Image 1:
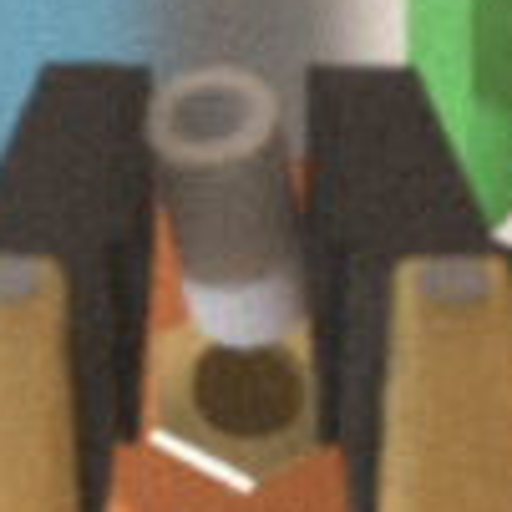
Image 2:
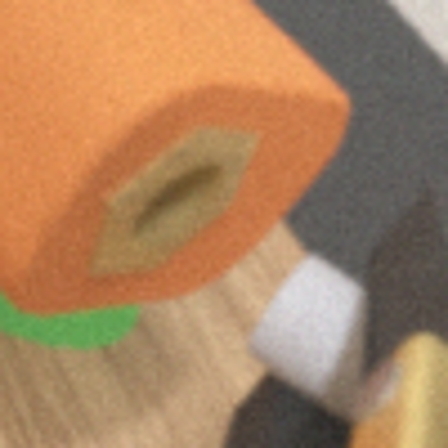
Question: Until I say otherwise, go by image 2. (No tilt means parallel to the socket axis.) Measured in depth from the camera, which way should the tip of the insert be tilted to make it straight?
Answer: Away from the camera
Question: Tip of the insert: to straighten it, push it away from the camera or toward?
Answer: Away
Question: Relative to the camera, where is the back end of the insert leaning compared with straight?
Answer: Away from the camera
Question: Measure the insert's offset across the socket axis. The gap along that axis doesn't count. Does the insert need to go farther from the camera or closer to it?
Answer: Closer to the camera, by 2.3 mm.
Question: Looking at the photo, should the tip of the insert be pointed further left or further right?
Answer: It should be pointed further right.
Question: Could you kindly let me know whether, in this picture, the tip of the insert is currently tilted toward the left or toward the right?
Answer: The tip is tilted toward the left.
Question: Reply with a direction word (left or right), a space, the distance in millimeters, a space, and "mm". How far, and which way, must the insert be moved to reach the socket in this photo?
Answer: left 0.9 mm
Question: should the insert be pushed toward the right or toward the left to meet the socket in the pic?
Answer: toward the left
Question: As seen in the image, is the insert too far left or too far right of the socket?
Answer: Too far right
